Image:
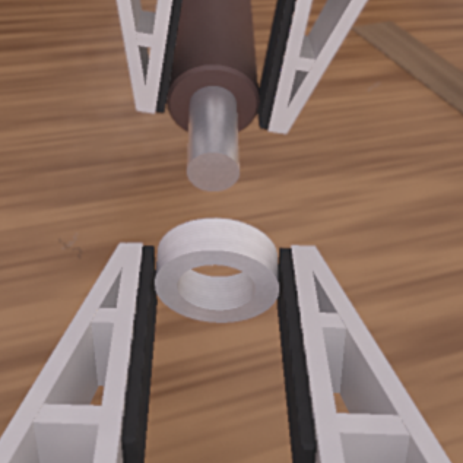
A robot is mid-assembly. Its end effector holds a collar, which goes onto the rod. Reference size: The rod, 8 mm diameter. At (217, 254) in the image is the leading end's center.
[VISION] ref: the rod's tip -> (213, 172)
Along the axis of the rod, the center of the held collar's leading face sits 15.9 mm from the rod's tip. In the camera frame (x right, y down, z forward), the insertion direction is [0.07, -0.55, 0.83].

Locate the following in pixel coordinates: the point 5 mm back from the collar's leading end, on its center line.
(216, 287)
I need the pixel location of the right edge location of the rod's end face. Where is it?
(239, 172)
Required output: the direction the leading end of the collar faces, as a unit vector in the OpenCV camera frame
[0.09, -0.63, 0.77]
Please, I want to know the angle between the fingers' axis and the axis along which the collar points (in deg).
12
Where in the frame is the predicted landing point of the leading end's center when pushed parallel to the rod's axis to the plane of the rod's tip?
(216, 173)
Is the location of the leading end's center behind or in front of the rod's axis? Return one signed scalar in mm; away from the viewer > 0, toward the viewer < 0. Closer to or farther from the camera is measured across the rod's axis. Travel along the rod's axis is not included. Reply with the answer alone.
0
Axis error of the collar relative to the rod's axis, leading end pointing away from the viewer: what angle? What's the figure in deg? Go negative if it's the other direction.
-6
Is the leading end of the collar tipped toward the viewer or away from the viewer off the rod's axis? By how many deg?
6° toward
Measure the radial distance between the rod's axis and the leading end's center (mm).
1
